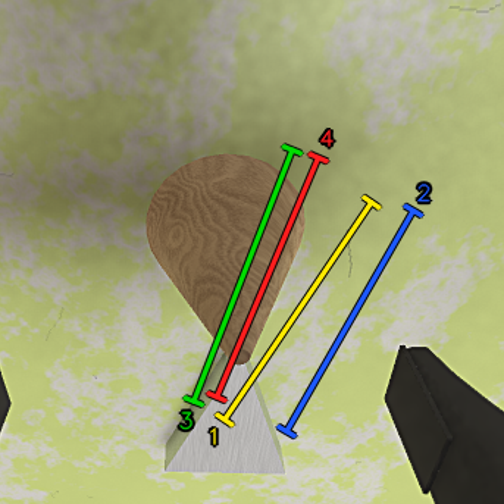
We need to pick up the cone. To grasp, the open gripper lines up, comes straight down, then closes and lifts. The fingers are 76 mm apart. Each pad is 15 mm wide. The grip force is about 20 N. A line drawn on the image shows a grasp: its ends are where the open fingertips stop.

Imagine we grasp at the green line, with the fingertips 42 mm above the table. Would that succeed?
Yes
